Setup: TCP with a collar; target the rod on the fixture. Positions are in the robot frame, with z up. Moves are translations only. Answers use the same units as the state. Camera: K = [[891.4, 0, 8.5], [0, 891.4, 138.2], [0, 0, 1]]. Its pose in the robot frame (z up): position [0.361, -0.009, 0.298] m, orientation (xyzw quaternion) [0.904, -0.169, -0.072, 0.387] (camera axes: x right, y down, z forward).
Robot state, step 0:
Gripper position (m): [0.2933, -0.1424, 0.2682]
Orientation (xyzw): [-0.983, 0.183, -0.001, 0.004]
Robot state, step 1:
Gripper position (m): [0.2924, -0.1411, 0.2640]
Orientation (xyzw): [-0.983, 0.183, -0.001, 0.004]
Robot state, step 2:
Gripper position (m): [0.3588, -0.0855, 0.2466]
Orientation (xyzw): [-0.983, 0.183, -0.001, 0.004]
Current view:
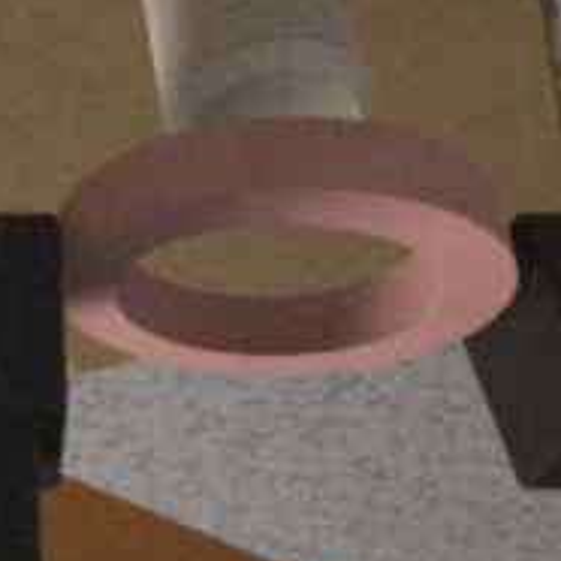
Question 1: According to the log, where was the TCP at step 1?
[0.2924, -0.1411, 0.2640]
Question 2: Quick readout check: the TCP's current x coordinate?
0.3588 m
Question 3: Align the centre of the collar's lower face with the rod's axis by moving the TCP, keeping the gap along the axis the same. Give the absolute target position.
[0.3619, -0.0783, 0.2466]
